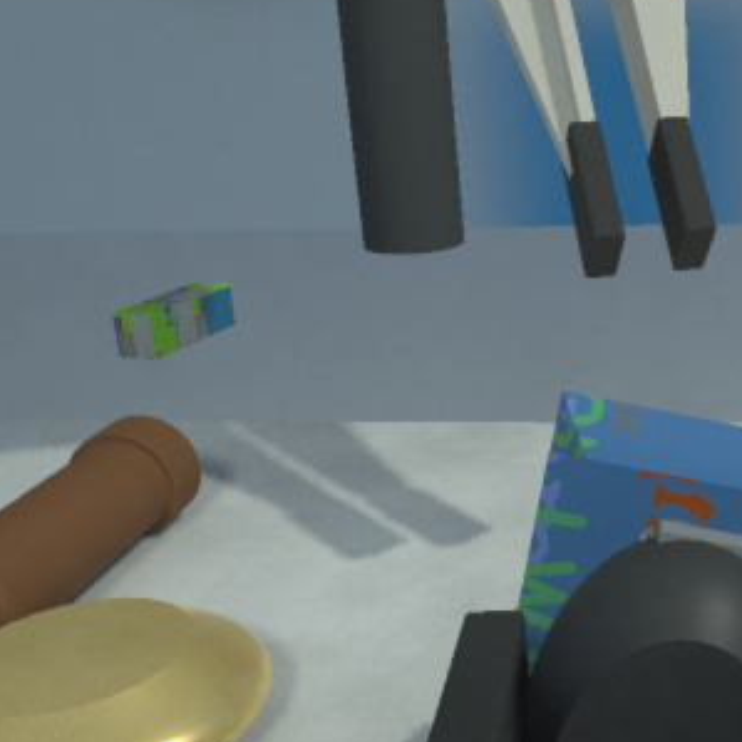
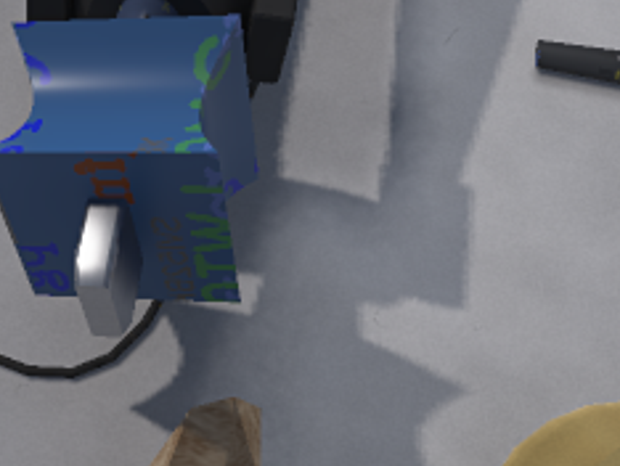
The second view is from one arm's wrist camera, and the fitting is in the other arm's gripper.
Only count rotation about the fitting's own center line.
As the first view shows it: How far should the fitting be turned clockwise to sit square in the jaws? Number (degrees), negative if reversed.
-14

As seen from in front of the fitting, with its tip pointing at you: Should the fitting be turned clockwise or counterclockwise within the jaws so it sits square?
Clockwise
